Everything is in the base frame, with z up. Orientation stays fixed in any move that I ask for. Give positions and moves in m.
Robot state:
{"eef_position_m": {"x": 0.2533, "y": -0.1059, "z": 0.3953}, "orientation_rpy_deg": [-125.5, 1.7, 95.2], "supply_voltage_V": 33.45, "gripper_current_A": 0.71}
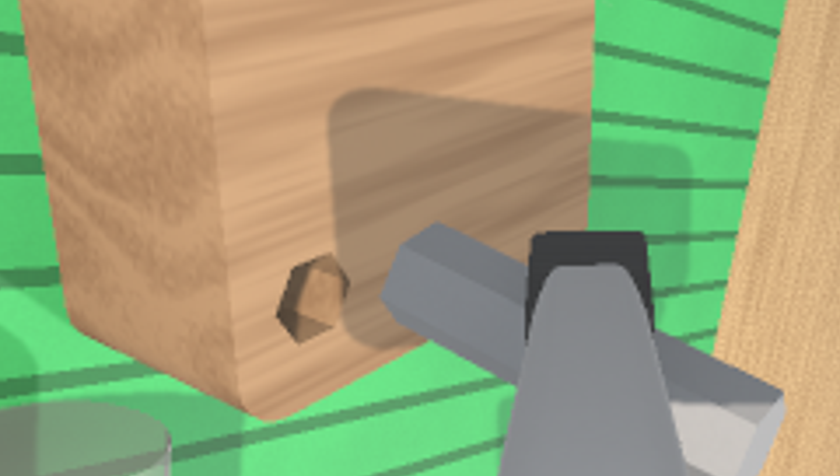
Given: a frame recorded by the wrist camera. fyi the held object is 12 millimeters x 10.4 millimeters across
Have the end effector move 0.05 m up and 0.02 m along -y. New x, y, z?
{"x": 0.2533, "y": -0.1259, "z": 0.4453}
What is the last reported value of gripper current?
0.71 A
